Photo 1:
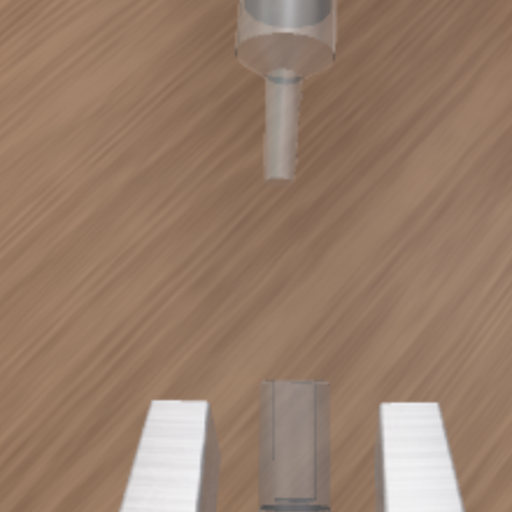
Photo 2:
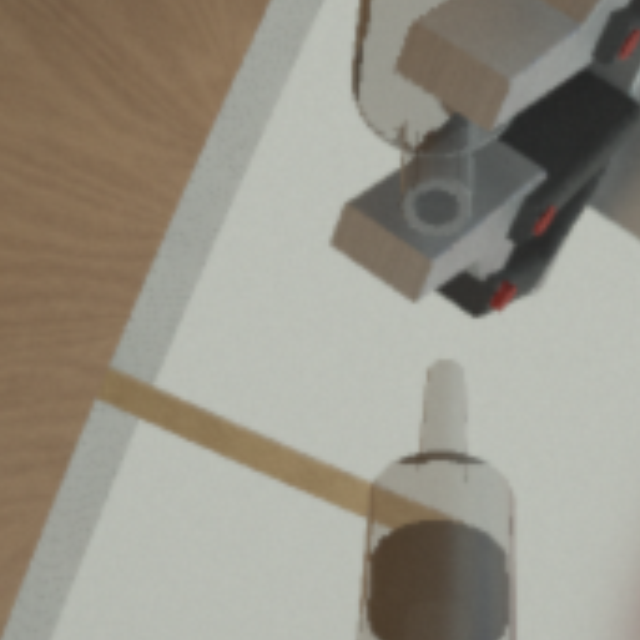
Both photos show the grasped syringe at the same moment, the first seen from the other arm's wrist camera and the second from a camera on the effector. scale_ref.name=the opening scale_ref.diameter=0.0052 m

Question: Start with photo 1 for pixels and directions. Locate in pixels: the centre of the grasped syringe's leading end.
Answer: (279, 182)
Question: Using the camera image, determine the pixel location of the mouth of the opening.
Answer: (295, 381)
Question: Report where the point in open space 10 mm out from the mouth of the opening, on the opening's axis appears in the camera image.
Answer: (295, 299)
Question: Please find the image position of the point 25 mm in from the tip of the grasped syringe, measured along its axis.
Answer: (287, 6)
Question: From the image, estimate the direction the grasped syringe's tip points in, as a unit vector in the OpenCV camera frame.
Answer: [-0.02, 0.92, -0.38]
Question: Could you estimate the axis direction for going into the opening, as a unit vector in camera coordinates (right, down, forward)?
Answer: [0.00, 0.94, -0.35]
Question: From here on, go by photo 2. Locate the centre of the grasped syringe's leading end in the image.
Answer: (445, 373)
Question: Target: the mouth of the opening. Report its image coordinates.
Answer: (436, 207)
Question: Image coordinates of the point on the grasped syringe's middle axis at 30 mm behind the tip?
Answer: (437, 611)
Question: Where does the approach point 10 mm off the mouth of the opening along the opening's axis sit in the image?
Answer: (436, 263)
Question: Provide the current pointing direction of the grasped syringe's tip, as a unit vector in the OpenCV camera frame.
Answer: [0.01, -0.62, 0.79]
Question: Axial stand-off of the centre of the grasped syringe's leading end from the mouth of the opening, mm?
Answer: 24 mm
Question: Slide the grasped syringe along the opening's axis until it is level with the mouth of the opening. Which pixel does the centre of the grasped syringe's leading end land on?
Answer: (444, 225)
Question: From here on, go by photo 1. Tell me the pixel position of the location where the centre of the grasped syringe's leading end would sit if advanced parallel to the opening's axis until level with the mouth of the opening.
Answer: (276, 380)
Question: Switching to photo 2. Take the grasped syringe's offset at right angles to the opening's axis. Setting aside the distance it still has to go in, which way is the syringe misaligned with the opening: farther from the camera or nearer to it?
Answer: Farther
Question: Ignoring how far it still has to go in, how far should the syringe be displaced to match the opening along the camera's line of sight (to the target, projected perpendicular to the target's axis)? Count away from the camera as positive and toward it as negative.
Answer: -3 mm
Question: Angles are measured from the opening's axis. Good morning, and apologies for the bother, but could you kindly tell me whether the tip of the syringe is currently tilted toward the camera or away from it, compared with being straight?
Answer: Away
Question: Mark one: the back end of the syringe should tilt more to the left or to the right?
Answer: right
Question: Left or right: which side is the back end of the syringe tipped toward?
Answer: Left
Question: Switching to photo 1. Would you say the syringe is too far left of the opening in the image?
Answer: Yes
